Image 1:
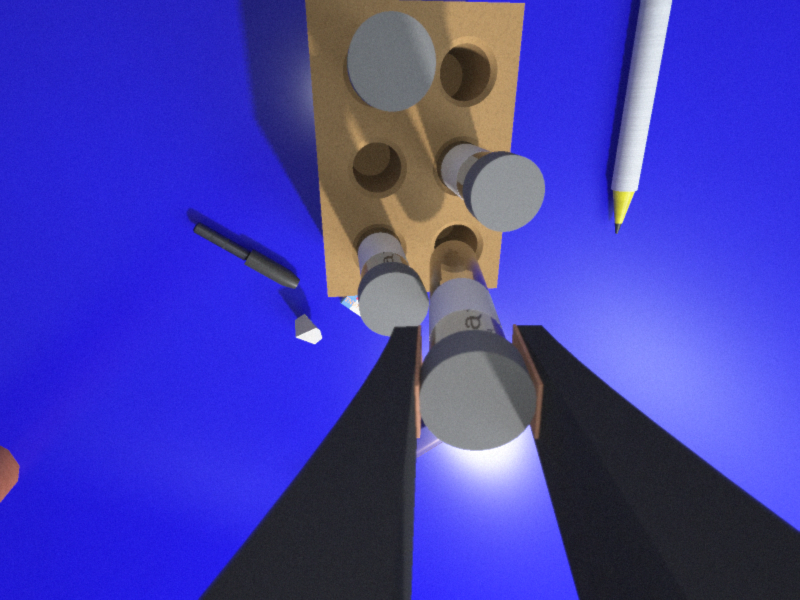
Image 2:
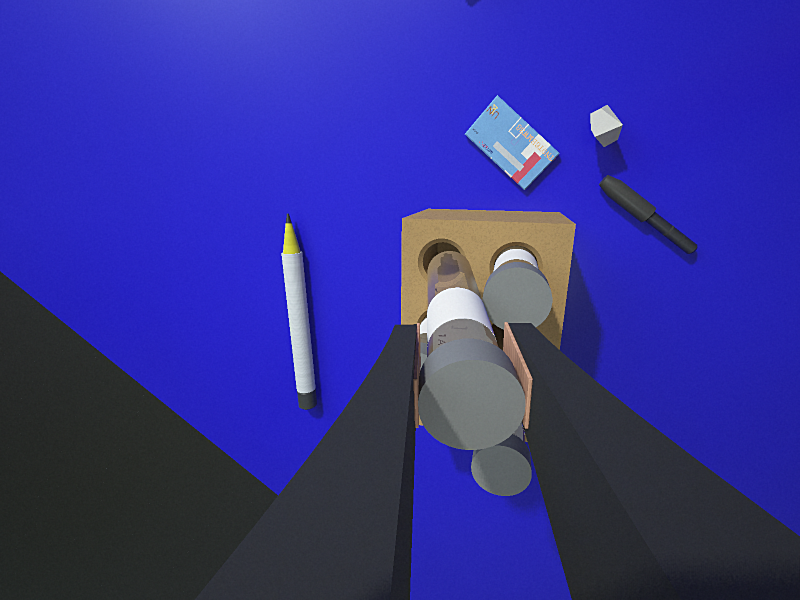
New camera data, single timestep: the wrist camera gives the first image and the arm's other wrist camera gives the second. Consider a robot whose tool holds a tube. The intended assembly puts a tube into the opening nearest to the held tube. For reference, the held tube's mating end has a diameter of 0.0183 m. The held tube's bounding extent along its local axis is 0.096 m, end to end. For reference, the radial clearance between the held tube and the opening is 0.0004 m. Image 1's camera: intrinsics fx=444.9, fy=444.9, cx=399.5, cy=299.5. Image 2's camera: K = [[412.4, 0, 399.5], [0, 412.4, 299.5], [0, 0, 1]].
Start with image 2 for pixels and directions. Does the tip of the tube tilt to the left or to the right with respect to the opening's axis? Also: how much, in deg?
Left, 11°

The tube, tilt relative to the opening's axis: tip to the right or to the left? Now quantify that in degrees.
Left, 11°

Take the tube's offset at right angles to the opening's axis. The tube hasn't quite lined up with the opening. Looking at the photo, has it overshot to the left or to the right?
It has overshot to the right.

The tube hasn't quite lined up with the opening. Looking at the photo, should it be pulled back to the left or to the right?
It should be pulled back to the left.

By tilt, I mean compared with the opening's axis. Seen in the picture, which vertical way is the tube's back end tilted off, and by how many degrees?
Down, 4°
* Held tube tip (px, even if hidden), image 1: (453, 262)
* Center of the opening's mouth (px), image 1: (457, 247)
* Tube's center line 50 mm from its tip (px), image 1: (461, 311)
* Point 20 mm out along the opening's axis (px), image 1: (469, 263)
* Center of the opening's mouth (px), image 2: (441, 263)
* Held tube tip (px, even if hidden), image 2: (449, 271)
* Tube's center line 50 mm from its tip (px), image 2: (456, 318)
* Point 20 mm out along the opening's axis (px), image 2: (434, 272)
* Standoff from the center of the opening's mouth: 1.77 cm
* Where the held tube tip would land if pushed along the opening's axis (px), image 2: (454, 263)
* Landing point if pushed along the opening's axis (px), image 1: (443, 248)

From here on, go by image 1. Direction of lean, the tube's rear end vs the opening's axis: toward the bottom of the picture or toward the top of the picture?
Up
